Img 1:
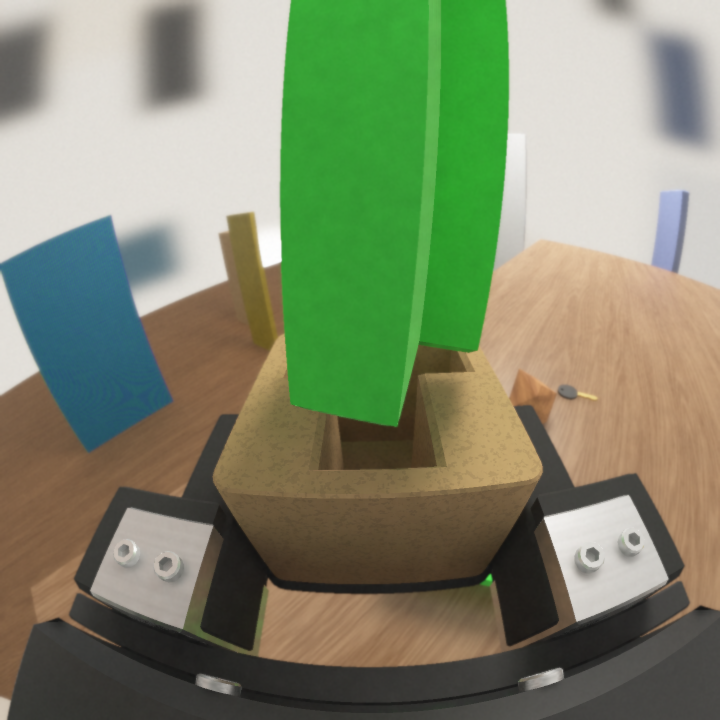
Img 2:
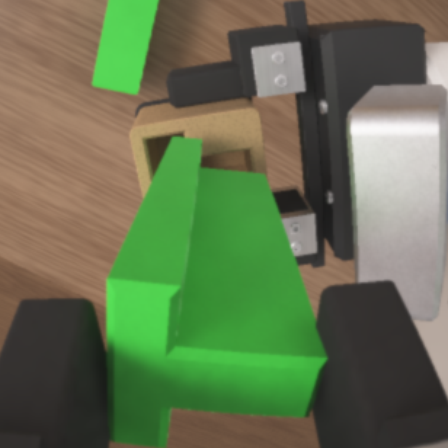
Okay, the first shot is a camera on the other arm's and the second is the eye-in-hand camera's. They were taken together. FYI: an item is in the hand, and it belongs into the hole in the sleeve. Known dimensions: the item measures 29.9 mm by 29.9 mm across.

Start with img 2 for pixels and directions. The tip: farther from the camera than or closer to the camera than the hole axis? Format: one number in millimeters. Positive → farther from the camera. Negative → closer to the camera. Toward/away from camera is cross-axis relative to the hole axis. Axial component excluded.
0

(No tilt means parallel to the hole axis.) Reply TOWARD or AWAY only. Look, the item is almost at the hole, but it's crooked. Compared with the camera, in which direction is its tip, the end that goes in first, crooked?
AWAY

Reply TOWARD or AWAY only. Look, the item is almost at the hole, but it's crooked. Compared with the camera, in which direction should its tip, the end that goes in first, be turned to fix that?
TOWARD

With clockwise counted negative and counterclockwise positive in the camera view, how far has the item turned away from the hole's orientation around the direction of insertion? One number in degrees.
-14°

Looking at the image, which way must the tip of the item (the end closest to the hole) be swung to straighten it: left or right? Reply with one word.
left

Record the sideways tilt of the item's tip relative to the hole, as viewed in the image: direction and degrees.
Right, 3°

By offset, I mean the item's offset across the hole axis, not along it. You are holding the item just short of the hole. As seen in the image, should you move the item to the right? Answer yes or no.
No

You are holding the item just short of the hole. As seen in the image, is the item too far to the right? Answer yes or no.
Yes
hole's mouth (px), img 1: (375, 385)
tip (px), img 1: (374, 359)
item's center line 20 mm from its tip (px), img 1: (383, 213)
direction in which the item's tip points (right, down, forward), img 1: [-0.04, 0.88, 0.48]
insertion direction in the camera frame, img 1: [0.05, 0.85, 0.52]
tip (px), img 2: (216, 185)
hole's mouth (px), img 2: (203, 179)
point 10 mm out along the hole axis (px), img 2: (204, 190)
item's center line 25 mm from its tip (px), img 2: (216, 211)
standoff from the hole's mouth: 7 mm
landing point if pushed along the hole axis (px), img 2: (214, 177)
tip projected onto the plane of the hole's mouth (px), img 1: (375, 399)

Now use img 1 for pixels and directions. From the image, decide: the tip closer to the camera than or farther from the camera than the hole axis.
closer

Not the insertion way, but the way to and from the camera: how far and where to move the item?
4 mm farther from the camera
